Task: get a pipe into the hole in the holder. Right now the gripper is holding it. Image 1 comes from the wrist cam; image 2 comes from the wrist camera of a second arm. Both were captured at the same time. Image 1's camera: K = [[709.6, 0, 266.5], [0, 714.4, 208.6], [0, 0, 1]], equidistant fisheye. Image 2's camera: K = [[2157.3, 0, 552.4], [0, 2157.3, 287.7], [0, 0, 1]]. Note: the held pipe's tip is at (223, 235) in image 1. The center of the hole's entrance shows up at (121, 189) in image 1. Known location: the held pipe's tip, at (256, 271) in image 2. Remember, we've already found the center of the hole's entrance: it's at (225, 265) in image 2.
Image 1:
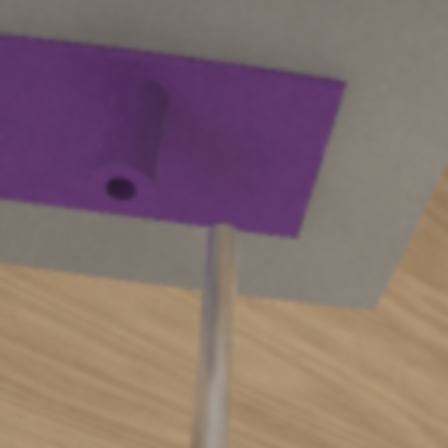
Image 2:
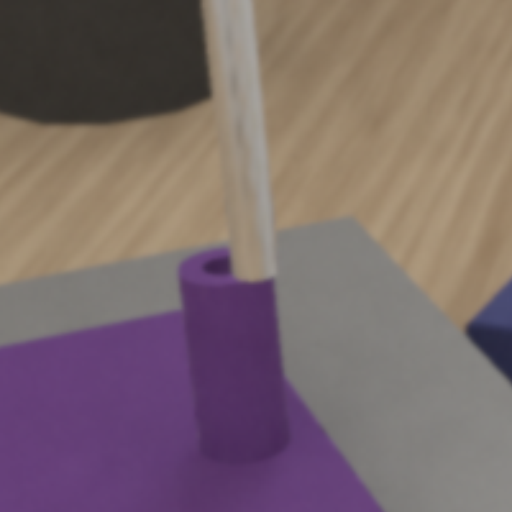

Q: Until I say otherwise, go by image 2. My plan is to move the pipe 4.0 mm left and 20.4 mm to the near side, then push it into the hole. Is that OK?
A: Not yet. That move goes the wrong way. Move the pipe 4.0 mm left and 20.4 mm to the far side. Then slide it straight in.
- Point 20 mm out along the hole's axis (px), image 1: (104, 270)
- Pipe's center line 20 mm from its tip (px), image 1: (217, 323)
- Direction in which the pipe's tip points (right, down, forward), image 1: [0.01, -0.73, 0.69]
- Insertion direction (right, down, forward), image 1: [0.01, -0.73, 0.69]
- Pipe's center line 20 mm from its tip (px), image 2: (240, 125)
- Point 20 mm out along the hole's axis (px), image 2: (209, 129)
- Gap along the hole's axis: 7.5 mm
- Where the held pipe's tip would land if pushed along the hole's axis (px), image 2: (261, 323)
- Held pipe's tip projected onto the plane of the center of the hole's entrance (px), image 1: (225, 206)
